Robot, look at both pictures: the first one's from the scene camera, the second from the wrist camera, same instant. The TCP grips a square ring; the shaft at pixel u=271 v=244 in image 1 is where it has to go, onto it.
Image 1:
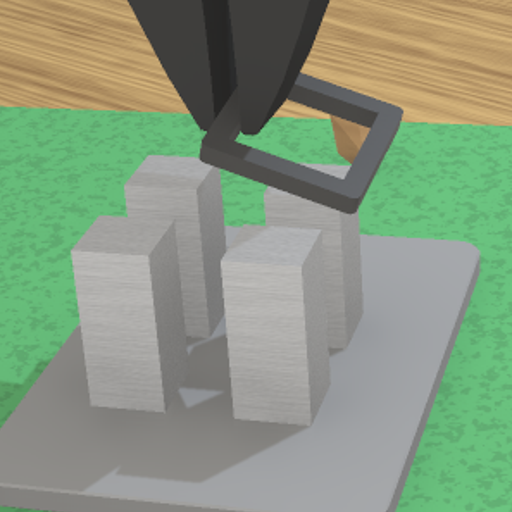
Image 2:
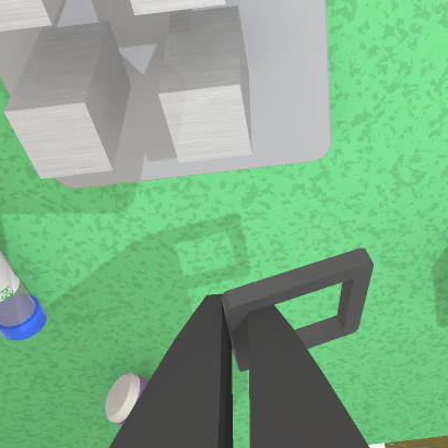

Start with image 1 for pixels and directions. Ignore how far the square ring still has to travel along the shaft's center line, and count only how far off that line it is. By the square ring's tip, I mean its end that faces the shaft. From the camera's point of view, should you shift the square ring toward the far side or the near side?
The far side
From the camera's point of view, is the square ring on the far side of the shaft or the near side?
The near side
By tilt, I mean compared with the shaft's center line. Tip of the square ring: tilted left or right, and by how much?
Left by 12°
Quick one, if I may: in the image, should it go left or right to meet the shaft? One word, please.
left
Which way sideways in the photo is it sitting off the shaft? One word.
right
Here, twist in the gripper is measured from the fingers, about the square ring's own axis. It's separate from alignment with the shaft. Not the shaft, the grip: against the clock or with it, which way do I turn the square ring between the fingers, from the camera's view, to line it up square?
against
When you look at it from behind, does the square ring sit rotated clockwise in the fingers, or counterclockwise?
clockwise
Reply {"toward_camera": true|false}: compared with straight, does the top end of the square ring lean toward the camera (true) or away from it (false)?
{"toward_camera": true}
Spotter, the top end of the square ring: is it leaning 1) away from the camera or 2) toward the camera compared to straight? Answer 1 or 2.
2
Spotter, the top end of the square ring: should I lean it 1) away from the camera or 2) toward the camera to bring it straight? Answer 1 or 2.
1
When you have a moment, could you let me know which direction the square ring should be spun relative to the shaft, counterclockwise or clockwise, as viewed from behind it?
Counterclockwise
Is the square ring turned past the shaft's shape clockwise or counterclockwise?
clockwise
